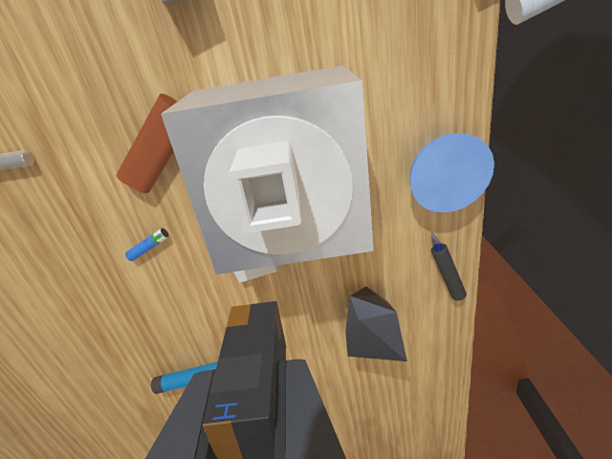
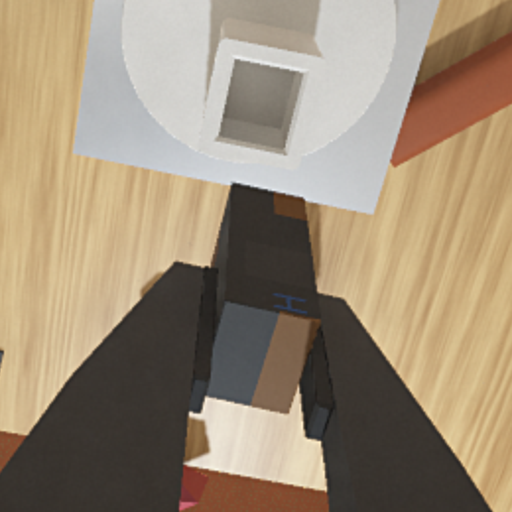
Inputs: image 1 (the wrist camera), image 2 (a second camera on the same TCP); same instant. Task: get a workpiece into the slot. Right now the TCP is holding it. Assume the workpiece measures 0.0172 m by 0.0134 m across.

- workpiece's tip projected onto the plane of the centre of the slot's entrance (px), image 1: [271, 200]
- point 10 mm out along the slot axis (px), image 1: [264, 208]
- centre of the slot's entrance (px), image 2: [260, 106]
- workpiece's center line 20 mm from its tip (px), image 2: [257, 290]
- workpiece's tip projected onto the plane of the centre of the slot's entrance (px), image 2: [252, 102]
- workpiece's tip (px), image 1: [259, 326]
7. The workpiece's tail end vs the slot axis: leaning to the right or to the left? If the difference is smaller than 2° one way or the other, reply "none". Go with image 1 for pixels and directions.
none
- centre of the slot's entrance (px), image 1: [266, 199]
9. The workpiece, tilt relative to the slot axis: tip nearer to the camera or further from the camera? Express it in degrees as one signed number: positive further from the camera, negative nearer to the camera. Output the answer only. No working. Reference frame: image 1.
4
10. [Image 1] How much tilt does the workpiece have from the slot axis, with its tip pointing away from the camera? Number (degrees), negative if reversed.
4
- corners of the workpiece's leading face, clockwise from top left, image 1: [231, 306], [277, 300], [286, 345], [243, 350]
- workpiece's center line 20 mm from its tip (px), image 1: [252, 380]
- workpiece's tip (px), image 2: [256, 229]
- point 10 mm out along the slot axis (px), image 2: [260, 115]
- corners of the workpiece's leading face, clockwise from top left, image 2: [231, 181], [304, 197], [280, 275], [211, 260]
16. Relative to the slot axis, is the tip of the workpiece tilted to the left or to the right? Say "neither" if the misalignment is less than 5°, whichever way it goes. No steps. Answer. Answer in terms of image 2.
neither
